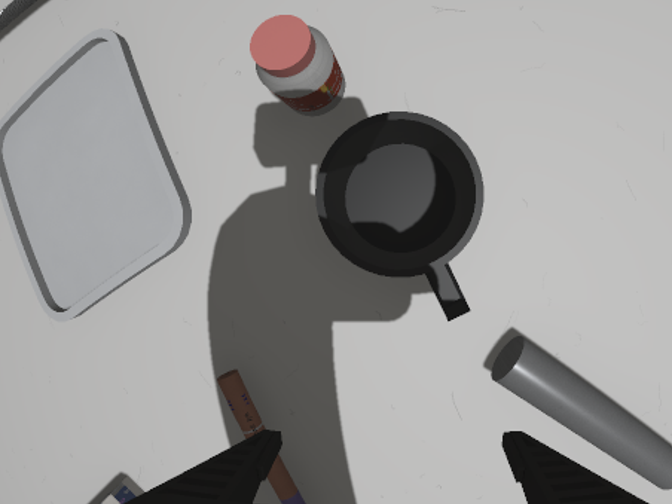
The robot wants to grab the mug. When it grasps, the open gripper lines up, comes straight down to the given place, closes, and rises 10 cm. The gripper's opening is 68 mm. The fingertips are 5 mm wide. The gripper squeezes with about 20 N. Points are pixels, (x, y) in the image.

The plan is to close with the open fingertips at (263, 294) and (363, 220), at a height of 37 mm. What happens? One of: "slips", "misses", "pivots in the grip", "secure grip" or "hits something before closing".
secure grip
